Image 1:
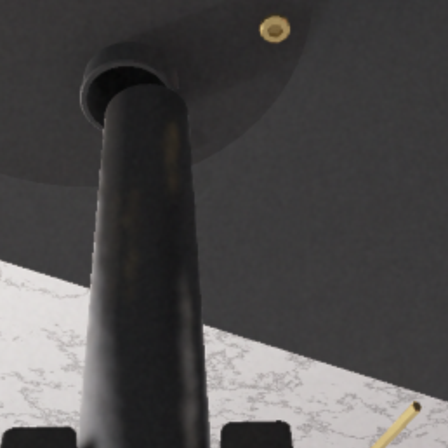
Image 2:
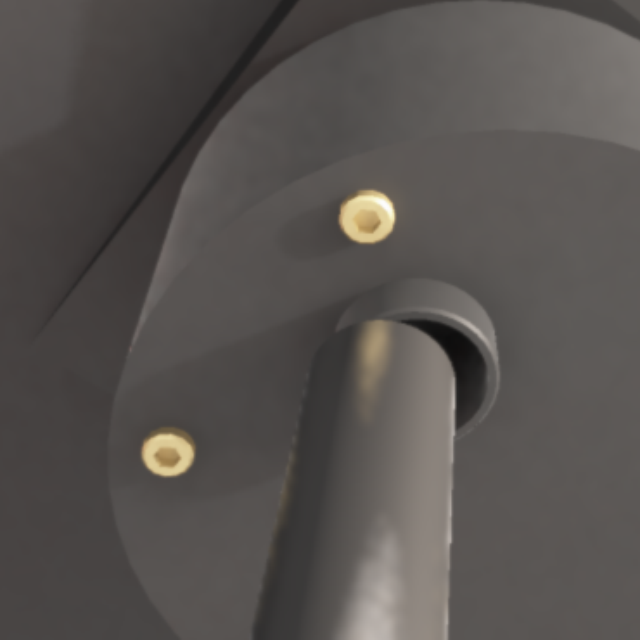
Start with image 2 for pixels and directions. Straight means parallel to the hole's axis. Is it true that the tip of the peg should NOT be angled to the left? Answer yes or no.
no
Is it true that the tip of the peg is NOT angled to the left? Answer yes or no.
yes
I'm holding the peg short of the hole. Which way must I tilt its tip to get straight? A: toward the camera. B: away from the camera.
A
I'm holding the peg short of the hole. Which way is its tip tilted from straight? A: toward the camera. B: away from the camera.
B
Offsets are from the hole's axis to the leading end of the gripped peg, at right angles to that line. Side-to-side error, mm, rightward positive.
-4 mm
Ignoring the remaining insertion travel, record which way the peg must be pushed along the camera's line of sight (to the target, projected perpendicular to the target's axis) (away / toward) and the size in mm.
Away, 2 mm
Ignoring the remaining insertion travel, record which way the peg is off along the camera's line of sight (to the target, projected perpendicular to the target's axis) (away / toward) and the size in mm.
Toward, 2 mm
